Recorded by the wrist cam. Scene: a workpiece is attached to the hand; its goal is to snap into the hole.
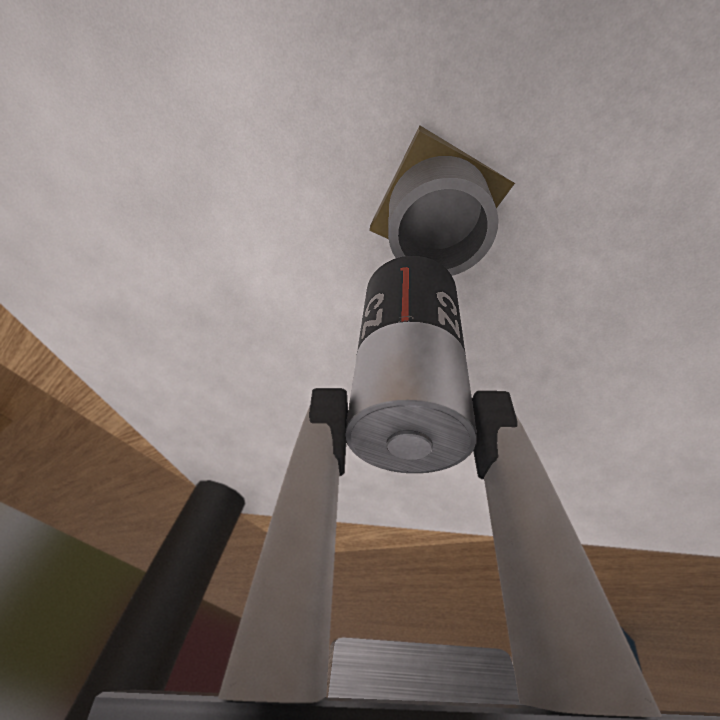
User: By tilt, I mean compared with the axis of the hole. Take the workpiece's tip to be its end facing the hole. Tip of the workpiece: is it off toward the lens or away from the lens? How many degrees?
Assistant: Away from the lens, 3°
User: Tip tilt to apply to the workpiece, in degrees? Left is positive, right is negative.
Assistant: +2°
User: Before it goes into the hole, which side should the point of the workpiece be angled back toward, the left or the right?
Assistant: It should be angled back toward the left.
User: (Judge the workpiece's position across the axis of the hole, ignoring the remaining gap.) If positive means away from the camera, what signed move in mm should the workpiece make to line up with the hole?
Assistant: -4 mm
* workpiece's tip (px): (410, 295)
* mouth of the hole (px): (442, 233)
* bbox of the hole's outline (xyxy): [398, 189, 487, 270]
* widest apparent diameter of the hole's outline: 91 px
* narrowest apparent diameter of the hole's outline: 78 px
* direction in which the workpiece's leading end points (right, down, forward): [0.10, -0.71, 0.70]
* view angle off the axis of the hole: 30 degrees
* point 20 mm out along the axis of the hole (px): (447, 268)
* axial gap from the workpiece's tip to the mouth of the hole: 2.4 cm
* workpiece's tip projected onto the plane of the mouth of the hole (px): (408, 249)
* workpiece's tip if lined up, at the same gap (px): (449, 278)
